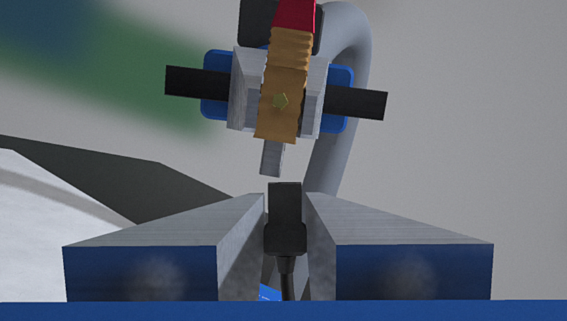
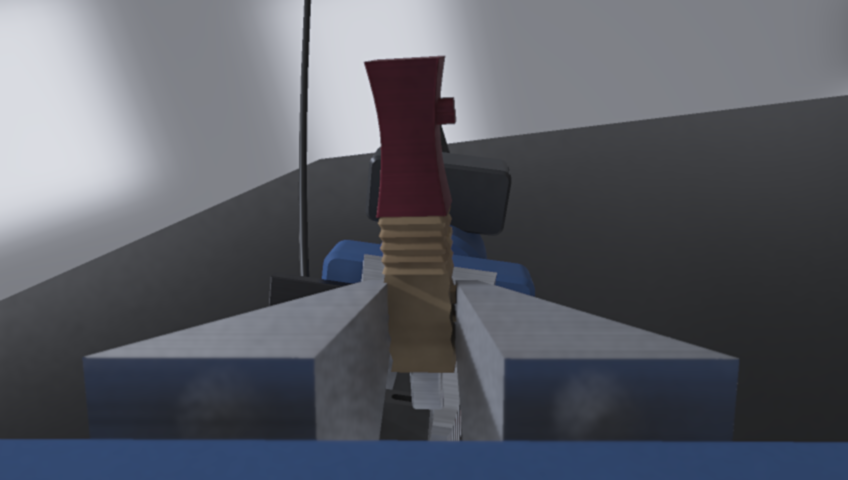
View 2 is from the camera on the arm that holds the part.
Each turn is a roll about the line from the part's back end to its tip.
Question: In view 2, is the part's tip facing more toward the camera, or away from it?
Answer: Away
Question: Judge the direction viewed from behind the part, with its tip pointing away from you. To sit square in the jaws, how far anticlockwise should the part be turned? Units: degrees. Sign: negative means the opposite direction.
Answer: 7
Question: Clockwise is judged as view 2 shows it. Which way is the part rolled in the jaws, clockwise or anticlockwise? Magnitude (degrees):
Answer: Clockwise, 7°
